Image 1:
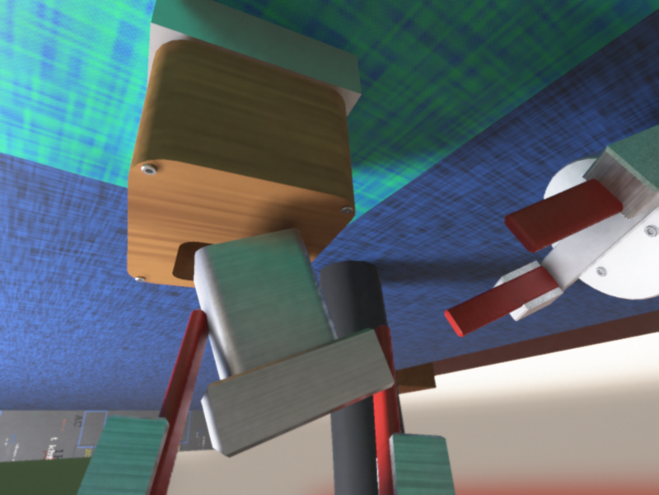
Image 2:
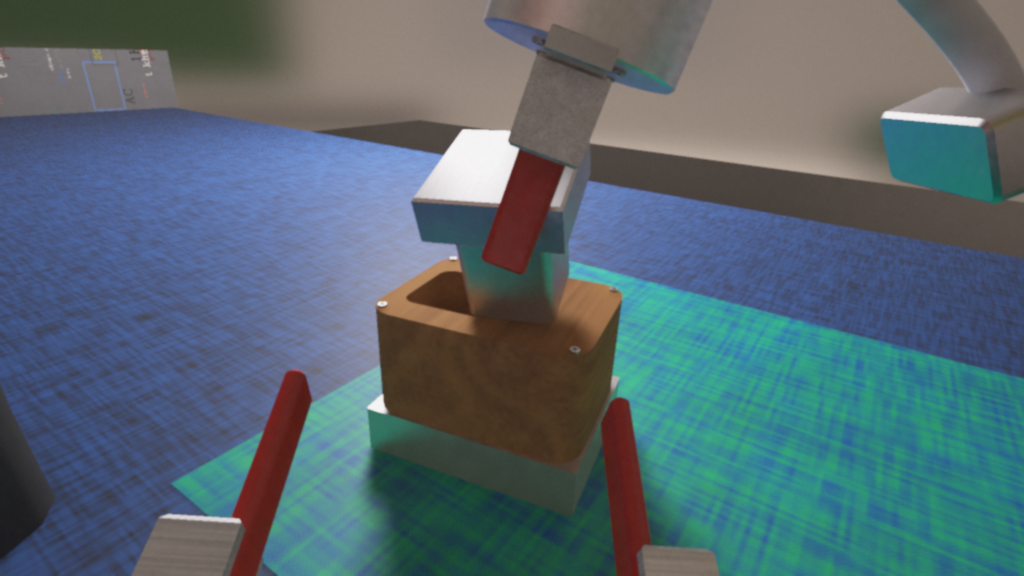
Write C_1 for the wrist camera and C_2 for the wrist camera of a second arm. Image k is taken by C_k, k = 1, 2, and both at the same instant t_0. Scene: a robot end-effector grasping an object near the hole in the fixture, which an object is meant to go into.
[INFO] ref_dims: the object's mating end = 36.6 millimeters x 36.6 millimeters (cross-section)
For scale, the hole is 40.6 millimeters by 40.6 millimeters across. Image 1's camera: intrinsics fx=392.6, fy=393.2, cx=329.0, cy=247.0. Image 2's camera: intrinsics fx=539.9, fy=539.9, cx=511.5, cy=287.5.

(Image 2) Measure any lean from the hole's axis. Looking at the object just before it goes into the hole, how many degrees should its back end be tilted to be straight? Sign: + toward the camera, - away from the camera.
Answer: -18°
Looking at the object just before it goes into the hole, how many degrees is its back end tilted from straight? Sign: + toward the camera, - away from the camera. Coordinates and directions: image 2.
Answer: +18°
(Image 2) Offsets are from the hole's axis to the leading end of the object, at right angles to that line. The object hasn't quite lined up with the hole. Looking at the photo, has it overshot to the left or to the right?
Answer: It has overshot to the right.
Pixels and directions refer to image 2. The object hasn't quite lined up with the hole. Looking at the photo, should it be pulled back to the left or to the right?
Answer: It should be pulled back to the left.
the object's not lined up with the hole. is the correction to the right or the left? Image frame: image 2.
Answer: to the left
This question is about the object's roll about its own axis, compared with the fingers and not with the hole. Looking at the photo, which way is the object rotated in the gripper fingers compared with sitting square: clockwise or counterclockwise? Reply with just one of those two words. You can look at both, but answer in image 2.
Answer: clockwise
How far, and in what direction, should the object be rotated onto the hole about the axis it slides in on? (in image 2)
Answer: 7 degrees clockwise
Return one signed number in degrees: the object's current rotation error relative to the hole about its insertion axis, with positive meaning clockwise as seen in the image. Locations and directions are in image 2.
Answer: -7
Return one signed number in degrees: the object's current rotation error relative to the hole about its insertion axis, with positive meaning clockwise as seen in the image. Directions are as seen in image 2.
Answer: -7
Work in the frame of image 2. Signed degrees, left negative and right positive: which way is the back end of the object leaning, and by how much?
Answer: -8°
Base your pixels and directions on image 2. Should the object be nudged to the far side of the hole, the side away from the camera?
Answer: Yes
